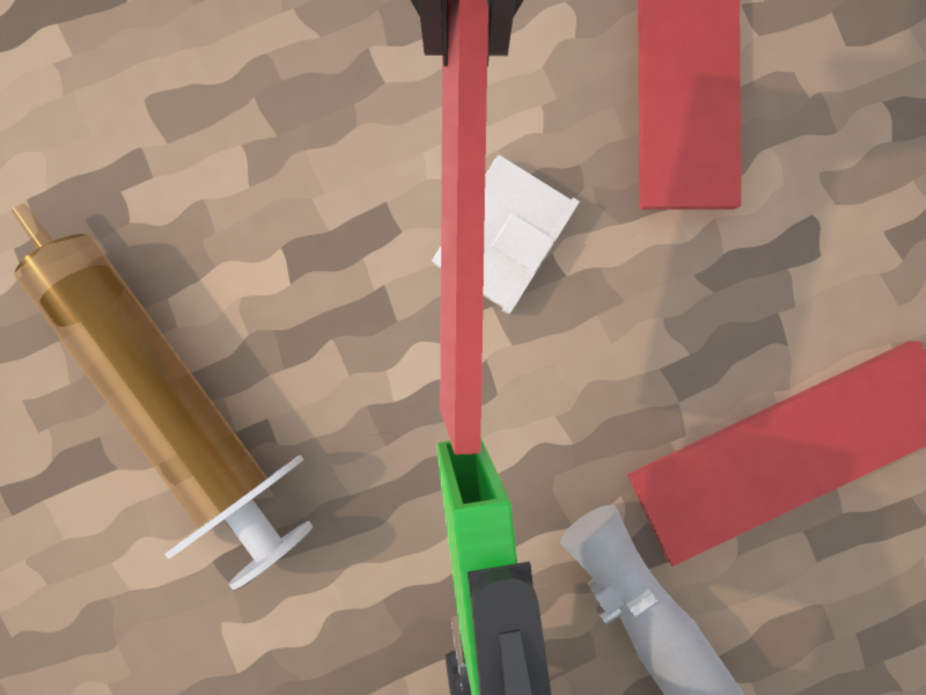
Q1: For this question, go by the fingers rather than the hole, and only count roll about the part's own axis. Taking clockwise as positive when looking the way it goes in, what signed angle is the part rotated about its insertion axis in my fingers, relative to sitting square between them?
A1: -7°
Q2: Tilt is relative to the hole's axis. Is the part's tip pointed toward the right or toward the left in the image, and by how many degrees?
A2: Toward the left, 7°
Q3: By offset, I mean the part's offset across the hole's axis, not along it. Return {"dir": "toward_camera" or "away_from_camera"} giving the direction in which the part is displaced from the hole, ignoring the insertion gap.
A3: {"dir": "away_from_camera"}
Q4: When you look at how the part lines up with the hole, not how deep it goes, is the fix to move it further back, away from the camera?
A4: No
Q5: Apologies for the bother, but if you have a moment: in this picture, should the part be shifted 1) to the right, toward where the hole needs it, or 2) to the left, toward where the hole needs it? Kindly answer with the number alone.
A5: 1
